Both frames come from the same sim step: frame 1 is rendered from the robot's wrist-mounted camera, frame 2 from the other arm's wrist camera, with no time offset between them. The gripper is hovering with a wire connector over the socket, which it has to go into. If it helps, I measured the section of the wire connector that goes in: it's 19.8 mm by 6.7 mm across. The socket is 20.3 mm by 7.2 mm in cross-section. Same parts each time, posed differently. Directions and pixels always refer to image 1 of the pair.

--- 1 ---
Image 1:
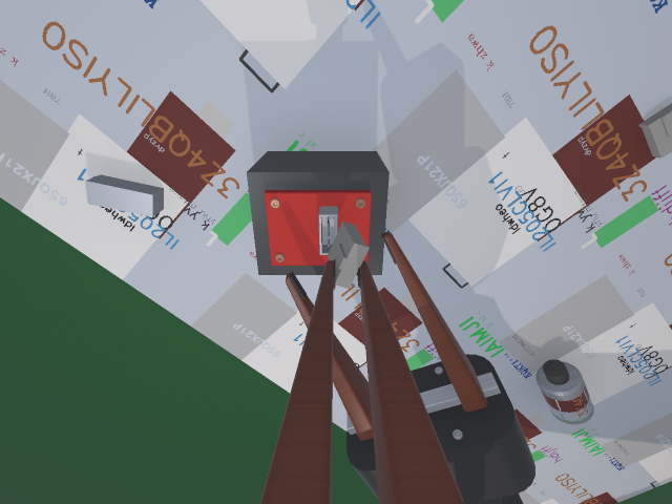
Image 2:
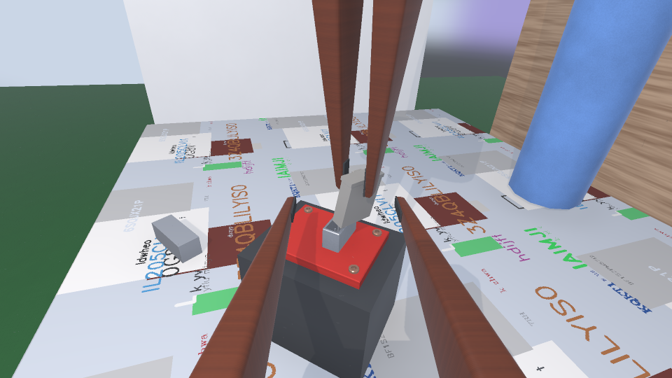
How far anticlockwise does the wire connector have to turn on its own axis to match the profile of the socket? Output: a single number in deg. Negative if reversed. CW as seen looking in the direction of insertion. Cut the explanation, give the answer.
+23
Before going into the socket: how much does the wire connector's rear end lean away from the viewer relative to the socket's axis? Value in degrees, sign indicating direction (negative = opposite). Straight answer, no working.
0
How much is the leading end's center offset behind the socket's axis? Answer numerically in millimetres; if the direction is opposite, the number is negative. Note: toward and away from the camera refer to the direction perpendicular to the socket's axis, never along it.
+1
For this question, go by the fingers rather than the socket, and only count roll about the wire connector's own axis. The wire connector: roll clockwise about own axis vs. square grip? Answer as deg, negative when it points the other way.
+23
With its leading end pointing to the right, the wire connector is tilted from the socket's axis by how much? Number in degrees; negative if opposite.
-9
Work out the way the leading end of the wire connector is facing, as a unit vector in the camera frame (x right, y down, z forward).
[-0.16, -0.45, 0.88]

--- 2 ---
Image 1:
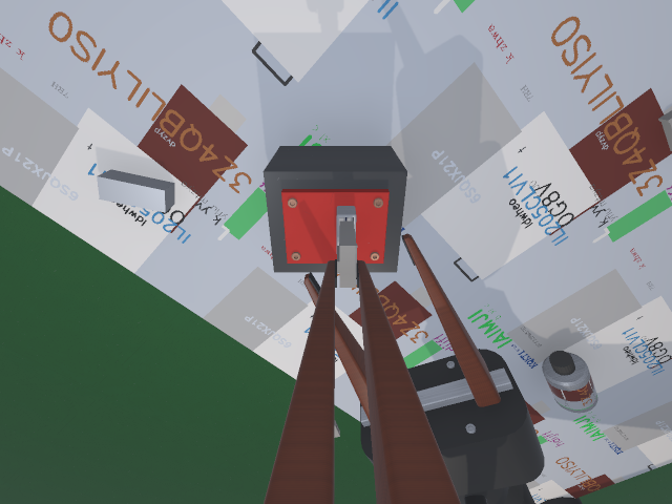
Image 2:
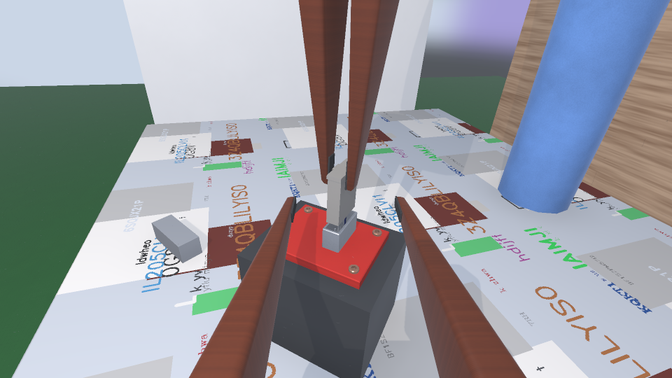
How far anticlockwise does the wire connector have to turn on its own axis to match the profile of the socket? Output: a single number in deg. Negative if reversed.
0
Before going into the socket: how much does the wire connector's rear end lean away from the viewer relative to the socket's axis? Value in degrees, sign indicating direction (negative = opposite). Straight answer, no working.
0
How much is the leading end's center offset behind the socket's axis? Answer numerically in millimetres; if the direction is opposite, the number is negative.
0
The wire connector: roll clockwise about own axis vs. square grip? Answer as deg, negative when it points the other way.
0
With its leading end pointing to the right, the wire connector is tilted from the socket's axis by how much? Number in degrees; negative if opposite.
0
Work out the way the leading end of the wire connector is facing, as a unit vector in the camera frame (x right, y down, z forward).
[0.00, -0.49, 0.87]

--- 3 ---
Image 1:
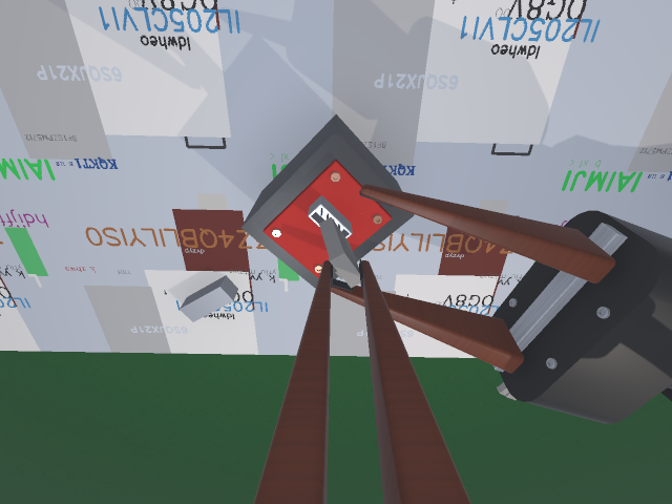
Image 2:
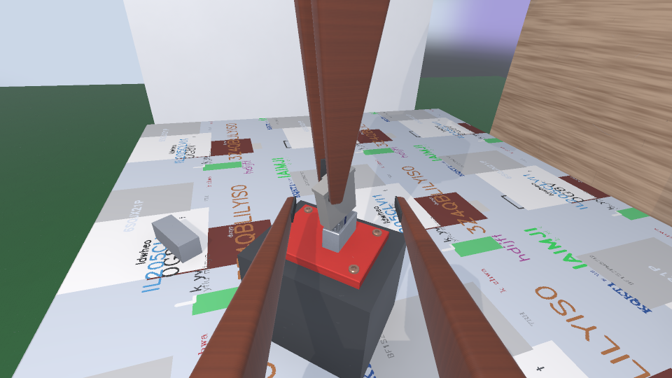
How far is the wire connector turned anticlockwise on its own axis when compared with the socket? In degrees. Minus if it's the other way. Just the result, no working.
-15
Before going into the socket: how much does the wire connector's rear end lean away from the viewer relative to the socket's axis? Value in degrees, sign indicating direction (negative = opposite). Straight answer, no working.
+12
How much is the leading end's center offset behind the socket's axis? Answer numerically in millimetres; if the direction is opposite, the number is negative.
+2
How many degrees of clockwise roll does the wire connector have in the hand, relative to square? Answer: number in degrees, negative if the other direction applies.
-27
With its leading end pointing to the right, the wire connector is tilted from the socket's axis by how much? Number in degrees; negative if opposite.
-13
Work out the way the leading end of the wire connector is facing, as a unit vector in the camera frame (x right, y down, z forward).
[-0.22, -0.65, 0.72]

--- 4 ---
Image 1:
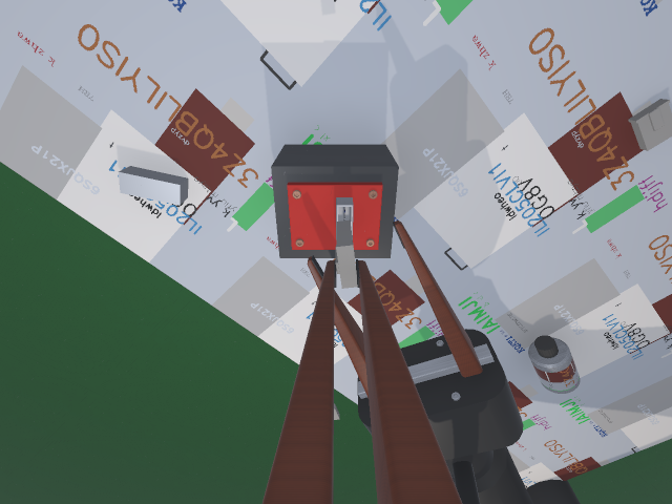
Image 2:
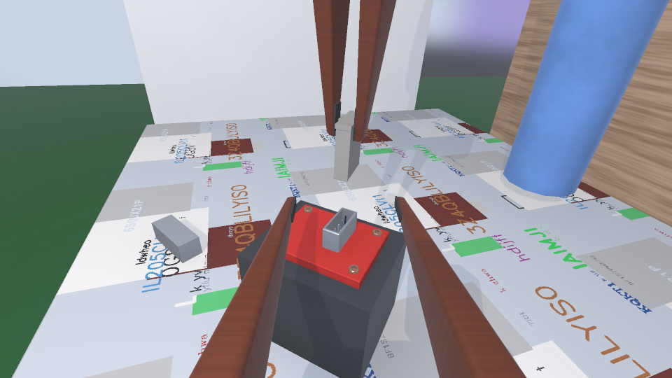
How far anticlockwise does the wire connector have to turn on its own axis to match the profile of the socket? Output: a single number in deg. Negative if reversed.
-7
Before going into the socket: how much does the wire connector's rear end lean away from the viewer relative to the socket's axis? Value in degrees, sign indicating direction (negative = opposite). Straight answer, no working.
0
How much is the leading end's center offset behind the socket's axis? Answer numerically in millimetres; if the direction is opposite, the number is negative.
-4
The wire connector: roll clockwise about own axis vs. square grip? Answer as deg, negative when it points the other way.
-7
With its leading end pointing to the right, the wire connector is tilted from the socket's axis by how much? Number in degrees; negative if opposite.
0
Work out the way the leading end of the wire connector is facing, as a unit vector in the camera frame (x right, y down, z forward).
[0.00, -0.50, 0.87]

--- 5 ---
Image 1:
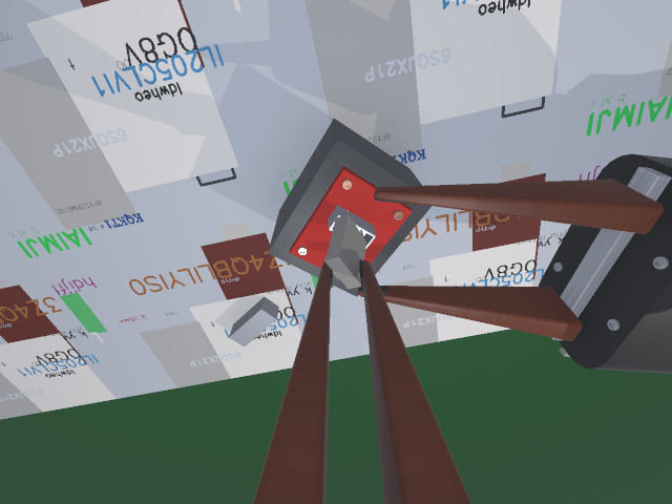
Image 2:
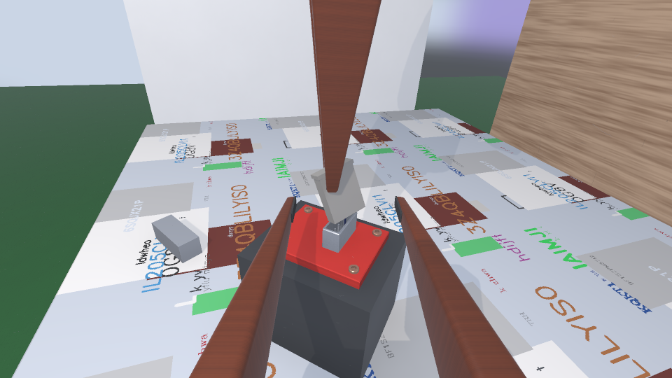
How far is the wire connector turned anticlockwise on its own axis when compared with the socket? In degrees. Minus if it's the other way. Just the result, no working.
-29
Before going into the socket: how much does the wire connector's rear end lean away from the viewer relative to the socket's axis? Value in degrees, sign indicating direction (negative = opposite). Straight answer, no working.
+17
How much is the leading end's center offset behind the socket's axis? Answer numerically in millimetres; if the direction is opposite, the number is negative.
-3
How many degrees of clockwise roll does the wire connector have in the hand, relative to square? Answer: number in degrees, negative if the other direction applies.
-29
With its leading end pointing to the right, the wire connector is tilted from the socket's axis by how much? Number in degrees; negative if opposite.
+14
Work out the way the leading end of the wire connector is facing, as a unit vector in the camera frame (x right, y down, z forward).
[0.16, -0.75, 0.64]

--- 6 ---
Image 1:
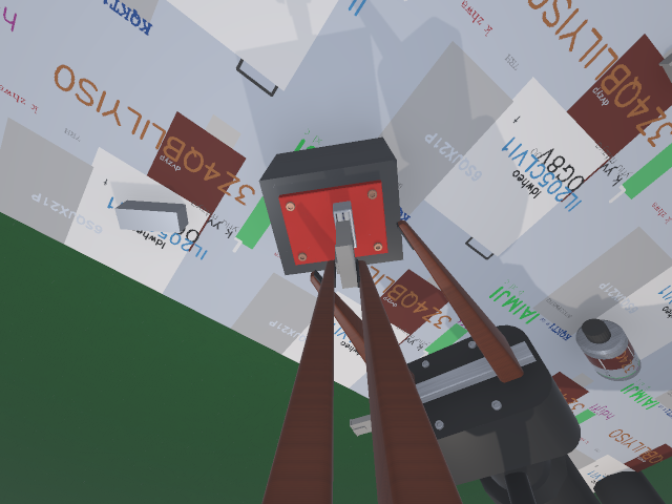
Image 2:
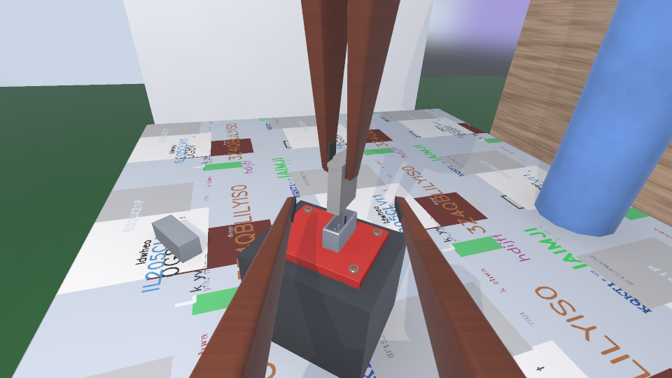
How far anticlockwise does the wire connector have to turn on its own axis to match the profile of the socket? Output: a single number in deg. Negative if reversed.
0
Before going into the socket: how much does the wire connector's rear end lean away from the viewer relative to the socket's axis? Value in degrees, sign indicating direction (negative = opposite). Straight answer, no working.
0
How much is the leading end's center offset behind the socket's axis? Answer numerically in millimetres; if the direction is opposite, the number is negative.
0
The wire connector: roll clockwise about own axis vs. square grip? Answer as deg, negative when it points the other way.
-9
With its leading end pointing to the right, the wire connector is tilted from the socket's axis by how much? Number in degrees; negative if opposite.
0
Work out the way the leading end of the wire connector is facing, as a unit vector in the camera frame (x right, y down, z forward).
[0.00, -0.49, 0.87]
